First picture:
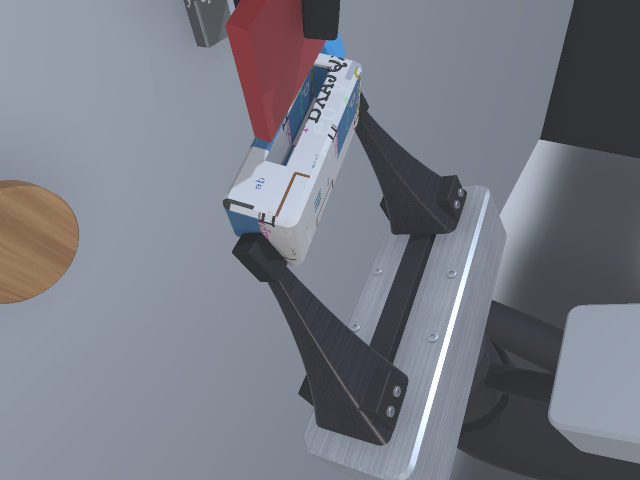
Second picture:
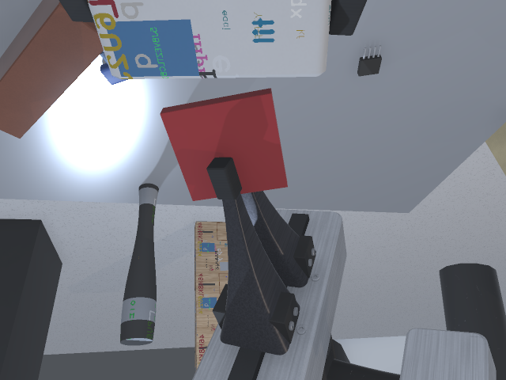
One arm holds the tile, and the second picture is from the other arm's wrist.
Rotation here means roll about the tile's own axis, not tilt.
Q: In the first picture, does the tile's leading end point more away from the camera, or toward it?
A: Away
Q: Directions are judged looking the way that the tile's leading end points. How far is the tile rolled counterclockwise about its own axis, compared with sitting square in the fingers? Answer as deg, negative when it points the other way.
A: -19
